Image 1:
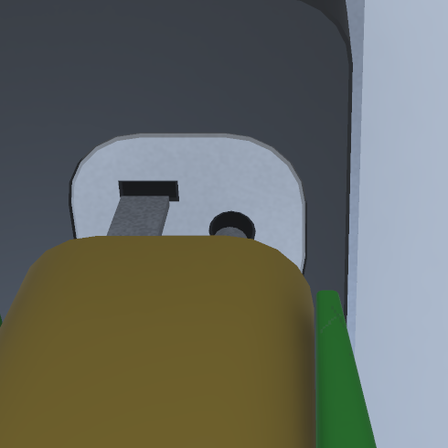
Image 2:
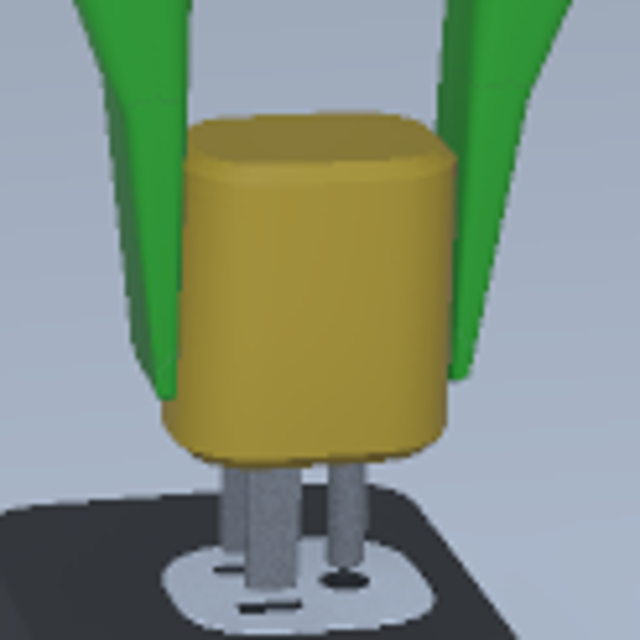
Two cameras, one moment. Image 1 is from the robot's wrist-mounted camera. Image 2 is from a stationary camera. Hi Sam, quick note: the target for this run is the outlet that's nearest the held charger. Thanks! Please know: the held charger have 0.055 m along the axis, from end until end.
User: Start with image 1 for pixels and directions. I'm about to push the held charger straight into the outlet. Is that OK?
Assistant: Yes. It's lined up and straight, so slide it straight in.
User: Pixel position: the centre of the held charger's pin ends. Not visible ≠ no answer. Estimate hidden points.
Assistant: (187, 240)
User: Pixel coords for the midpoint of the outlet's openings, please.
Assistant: (189, 231)
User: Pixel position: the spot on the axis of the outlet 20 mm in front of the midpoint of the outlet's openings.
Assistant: (169, 319)
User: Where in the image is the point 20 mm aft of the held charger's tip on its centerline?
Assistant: (167, 330)
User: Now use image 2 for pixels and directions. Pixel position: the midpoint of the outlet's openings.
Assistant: (298, 584)
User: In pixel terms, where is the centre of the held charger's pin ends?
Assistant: (298, 567)
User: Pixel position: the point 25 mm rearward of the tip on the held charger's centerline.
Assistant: (305, 376)
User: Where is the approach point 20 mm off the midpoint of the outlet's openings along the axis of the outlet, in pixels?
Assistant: (302, 432)
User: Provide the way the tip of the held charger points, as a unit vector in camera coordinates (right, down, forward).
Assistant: [-0.06, 0.96, 0.27]
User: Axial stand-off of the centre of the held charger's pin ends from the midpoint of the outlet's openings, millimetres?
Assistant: 2.3 mm
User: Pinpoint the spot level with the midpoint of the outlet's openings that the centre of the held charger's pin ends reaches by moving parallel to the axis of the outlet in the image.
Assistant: (298, 584)
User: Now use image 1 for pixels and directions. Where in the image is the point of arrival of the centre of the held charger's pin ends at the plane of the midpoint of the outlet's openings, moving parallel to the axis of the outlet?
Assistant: (189, 231)
